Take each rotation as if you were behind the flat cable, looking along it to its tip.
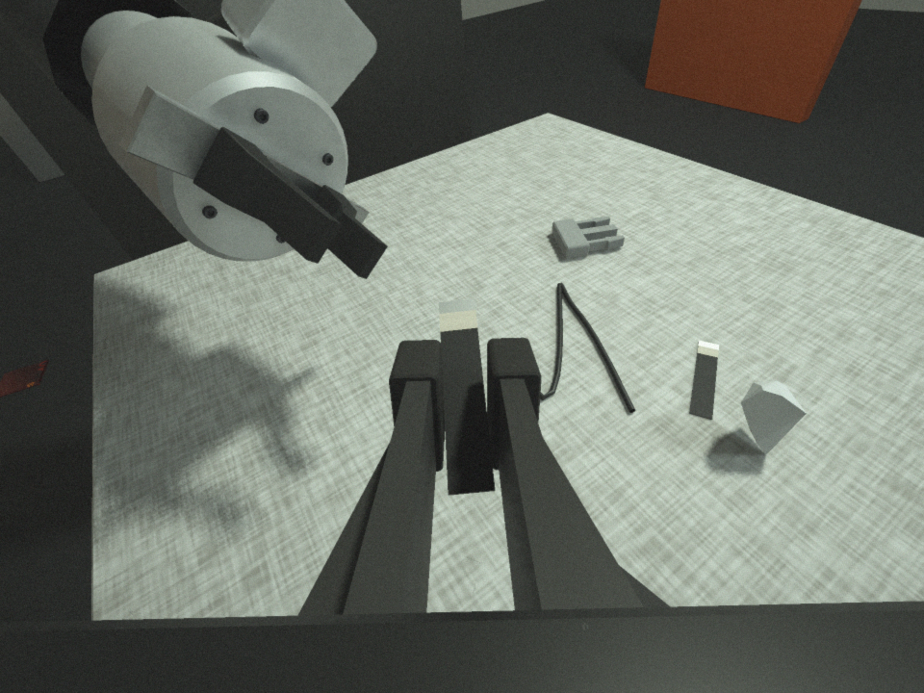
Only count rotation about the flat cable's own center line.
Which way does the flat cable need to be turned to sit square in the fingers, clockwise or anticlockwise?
Clockwise
